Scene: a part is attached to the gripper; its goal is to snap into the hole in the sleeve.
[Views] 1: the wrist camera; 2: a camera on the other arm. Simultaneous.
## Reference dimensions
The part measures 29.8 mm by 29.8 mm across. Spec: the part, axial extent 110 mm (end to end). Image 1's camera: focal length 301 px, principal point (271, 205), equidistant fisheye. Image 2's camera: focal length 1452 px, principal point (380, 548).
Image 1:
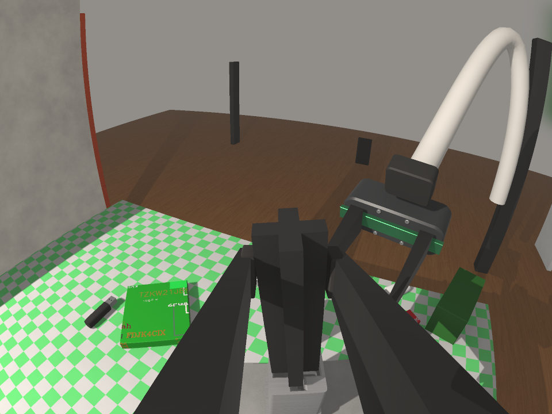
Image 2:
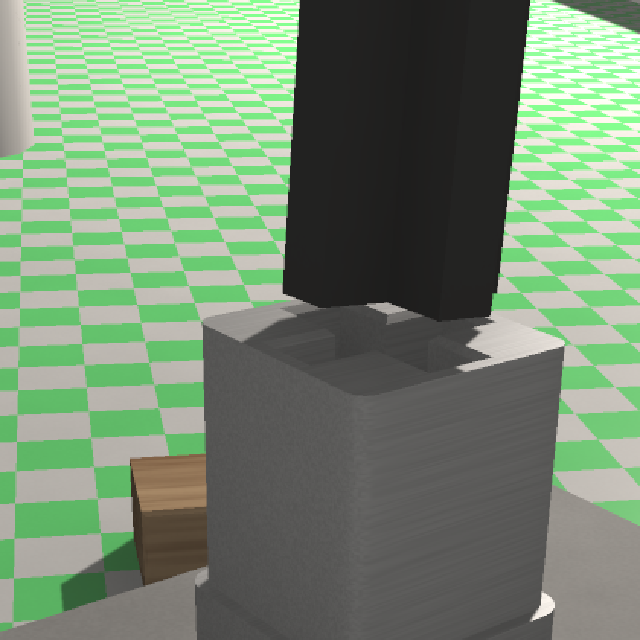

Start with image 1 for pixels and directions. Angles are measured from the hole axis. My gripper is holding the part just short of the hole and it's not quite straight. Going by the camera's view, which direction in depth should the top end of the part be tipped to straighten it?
Away from the camera

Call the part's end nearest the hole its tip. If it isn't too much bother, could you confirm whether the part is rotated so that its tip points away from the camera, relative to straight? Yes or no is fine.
Yes

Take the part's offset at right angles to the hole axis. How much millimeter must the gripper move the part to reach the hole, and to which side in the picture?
2 mm to the right

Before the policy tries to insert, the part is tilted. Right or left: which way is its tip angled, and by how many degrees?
Right, 5 degrees

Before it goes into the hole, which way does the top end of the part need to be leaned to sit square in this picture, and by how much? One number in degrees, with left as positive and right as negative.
-5°

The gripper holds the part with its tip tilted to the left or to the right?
The tip is tilted to the right.

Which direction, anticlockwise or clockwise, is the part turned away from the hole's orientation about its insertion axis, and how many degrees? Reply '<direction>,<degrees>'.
clockwise,2

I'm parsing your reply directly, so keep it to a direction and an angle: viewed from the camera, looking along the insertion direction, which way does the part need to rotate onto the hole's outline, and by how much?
counterclockwise 2°
